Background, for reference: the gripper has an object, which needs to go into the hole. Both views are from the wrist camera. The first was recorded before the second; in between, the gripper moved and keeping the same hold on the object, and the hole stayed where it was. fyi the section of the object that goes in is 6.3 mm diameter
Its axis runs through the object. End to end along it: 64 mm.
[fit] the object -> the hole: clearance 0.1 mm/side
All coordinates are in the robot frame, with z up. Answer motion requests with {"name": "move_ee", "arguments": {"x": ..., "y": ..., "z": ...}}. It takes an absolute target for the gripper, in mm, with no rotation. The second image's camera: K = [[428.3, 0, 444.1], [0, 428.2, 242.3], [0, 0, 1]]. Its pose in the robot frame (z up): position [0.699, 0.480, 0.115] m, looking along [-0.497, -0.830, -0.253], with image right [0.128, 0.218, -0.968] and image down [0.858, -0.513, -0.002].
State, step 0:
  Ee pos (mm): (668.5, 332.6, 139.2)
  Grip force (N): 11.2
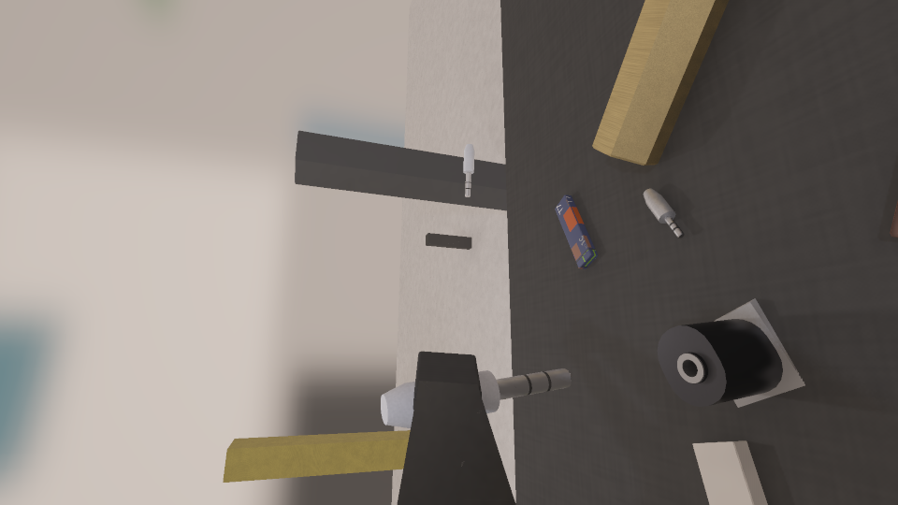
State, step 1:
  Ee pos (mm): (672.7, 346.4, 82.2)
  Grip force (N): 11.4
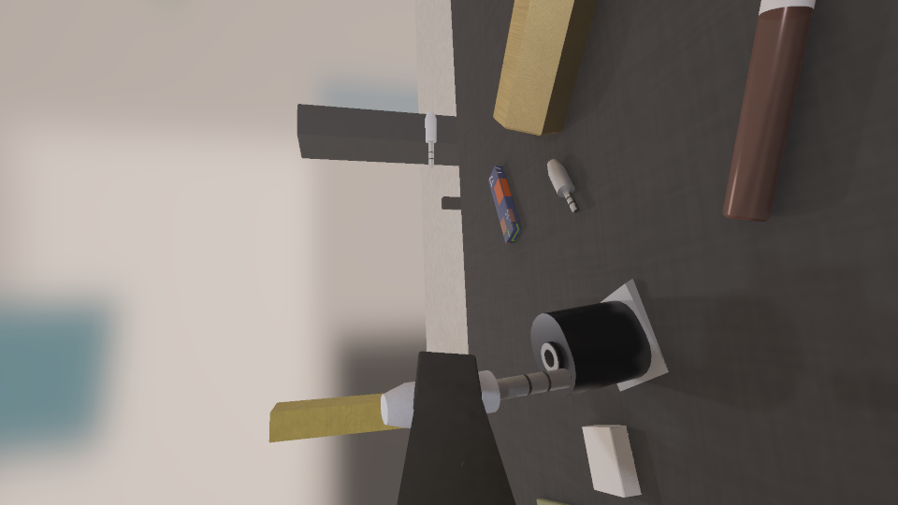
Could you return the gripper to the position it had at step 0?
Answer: {"name": "move_ee", "arguments": {"x": 668.5, "y": 332.6, "z": 139.2}}
